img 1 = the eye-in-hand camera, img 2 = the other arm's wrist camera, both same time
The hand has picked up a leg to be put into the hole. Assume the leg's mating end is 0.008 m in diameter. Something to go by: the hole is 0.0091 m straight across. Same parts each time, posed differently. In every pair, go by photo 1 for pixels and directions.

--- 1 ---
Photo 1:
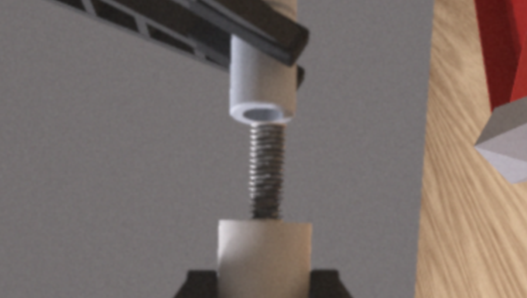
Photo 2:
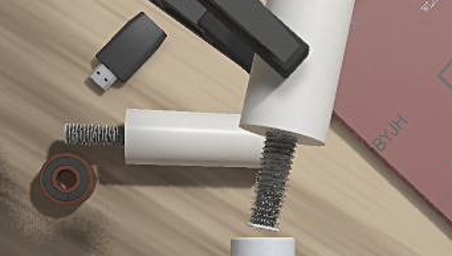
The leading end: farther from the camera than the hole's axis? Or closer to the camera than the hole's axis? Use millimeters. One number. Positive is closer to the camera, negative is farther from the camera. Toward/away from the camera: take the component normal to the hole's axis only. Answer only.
0.1
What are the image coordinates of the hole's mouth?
(262, 115)

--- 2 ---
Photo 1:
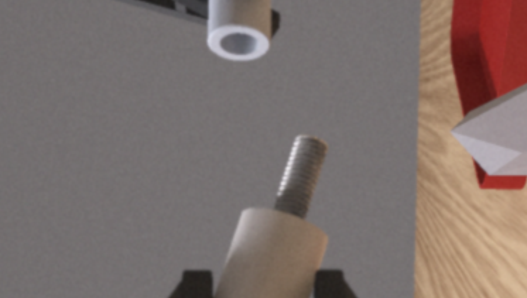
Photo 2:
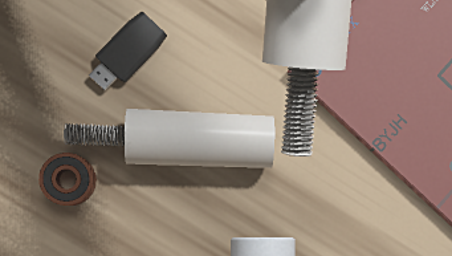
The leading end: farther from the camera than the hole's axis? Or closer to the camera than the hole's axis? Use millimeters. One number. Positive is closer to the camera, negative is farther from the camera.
-8.6
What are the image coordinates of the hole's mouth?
(239, 44)
